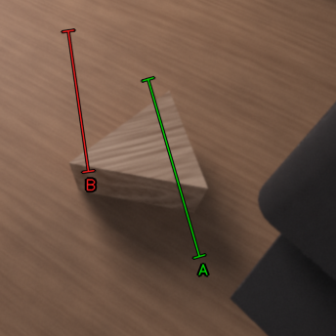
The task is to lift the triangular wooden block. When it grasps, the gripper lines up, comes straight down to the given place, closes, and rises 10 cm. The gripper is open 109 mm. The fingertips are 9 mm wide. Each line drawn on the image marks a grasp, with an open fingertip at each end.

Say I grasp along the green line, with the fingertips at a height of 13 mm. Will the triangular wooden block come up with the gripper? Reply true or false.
true
